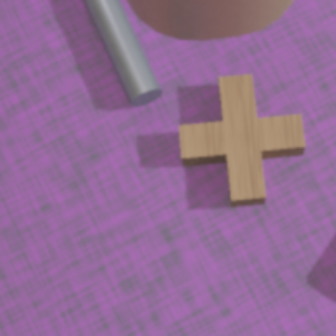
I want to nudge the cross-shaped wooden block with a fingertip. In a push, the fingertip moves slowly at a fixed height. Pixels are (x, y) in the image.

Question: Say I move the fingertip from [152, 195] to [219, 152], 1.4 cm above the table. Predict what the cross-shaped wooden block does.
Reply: It slides, and turns clockwise by about 10° (seen from above).
